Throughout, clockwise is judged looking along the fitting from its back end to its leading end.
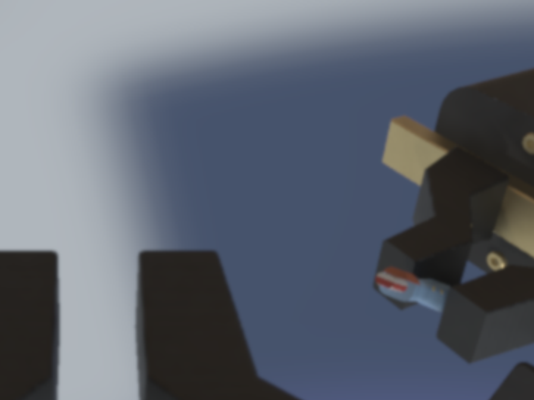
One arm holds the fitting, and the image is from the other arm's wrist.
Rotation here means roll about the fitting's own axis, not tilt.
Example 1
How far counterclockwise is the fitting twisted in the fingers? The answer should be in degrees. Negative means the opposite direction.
-15
